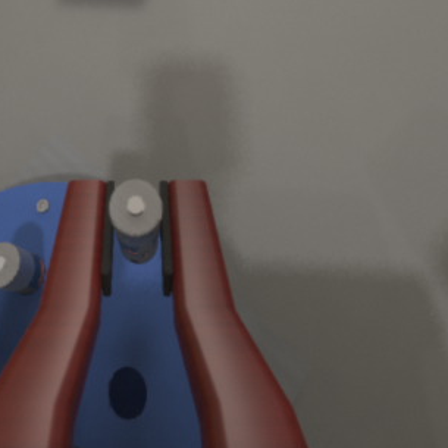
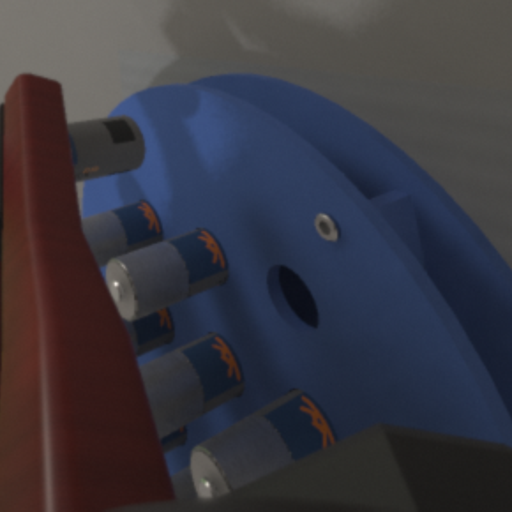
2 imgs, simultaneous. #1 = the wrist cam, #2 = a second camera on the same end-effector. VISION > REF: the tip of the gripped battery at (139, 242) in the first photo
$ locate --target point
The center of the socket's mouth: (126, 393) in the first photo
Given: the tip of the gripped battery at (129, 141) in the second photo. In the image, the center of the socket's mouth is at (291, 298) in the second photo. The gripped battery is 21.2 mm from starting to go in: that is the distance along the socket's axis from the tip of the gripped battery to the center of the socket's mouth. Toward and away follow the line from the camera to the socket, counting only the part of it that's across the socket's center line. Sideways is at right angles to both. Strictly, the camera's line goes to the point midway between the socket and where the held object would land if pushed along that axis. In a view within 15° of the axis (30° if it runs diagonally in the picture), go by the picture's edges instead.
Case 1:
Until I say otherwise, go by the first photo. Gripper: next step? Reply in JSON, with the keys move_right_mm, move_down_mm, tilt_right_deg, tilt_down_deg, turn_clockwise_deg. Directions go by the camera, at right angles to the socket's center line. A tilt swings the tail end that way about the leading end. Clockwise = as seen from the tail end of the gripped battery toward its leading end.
{"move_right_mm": -5.7, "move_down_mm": 32.3, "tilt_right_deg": -6, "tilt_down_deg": 0, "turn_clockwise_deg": 0}
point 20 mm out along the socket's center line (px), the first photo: (115, 402)
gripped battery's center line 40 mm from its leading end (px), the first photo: (136, 210)
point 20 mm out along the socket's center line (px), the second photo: (214, 335)
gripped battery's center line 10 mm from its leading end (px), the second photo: (91, 148)
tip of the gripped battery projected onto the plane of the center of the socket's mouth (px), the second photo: (203, 124)
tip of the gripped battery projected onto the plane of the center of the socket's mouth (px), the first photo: (146, 252)
